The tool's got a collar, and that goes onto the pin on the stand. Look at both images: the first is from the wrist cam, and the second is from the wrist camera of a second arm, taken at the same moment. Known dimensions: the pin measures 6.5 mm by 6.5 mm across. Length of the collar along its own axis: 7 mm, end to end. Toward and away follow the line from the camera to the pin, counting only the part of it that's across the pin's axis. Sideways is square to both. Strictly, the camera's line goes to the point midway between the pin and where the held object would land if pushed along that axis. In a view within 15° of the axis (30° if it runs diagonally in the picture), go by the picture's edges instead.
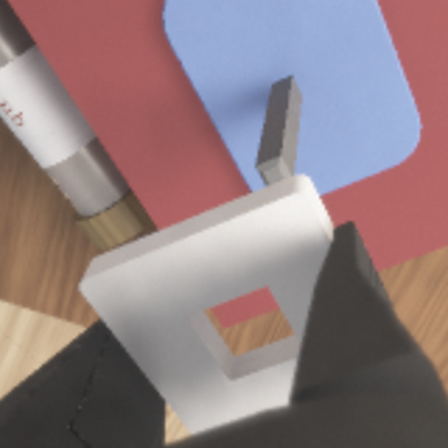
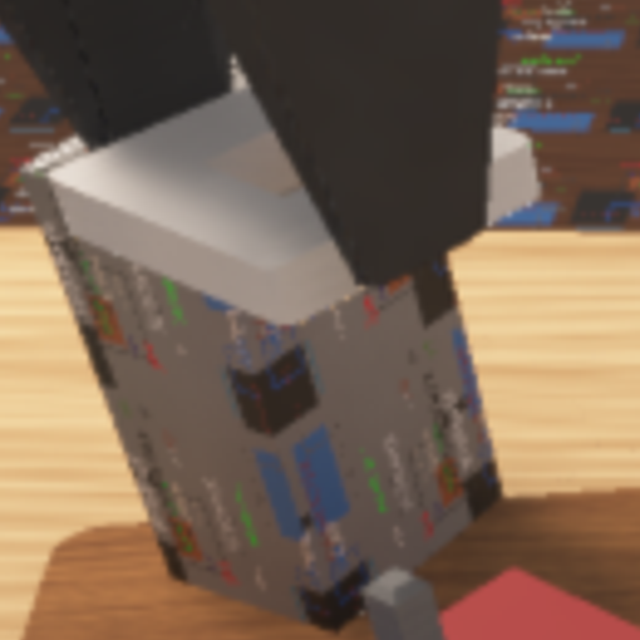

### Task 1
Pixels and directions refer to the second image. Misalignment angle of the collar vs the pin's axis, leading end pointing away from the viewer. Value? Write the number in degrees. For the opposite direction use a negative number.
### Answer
-0.3
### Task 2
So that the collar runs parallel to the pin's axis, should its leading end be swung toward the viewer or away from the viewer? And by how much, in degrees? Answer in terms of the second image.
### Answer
Away, 0.3°
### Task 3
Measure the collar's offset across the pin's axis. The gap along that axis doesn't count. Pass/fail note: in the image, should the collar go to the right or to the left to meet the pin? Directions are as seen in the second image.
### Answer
To the left
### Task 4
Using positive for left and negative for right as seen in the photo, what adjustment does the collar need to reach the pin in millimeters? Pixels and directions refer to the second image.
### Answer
+2.0 mm
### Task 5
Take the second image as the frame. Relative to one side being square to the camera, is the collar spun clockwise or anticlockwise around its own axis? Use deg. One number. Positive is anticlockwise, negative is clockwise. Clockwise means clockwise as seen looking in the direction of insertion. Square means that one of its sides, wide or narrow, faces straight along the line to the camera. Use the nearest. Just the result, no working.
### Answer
33.5
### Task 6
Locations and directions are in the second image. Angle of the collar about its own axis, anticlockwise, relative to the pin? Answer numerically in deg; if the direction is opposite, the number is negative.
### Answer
0.0
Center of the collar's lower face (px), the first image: [251, 312]
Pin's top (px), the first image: [274, 176]
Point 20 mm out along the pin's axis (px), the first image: [267, 218]
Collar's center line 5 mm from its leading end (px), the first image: [248, 329]
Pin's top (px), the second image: [393, 578]
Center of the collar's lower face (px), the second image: [308, 214]
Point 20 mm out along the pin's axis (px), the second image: [356, 447]
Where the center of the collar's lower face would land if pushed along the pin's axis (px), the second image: [409, 577]
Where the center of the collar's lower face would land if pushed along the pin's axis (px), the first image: [271, 184]
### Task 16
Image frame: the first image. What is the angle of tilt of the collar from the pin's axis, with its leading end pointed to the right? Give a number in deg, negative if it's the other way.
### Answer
-0.3
